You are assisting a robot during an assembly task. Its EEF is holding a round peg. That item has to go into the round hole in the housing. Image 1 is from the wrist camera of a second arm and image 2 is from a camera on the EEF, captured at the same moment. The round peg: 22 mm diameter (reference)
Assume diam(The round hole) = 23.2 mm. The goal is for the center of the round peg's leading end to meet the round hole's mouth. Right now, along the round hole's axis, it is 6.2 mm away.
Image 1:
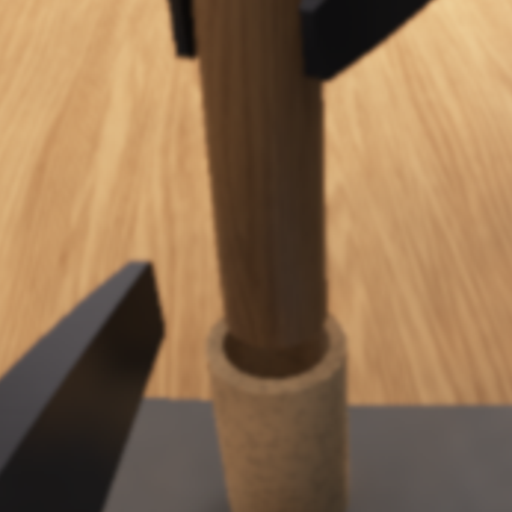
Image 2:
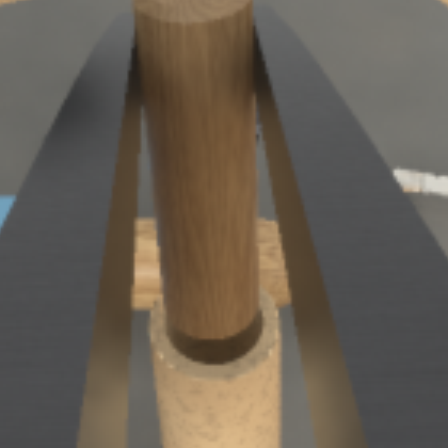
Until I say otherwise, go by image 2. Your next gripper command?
It's lined up and straight, so slide it straight in.
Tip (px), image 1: [276, 319]
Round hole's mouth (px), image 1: [276, 342]
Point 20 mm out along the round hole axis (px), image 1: [270, 268]
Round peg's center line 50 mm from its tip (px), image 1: [263, 107]
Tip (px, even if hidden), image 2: [211, 303]
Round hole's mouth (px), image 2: [213, 319]
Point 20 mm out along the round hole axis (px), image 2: [210, 259]
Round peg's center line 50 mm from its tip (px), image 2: [200, 132]
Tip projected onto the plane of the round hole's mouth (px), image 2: [212, 321]
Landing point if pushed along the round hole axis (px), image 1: [278, 341]
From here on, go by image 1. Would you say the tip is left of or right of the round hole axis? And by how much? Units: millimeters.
0 mm
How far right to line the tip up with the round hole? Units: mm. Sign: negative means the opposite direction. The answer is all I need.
0
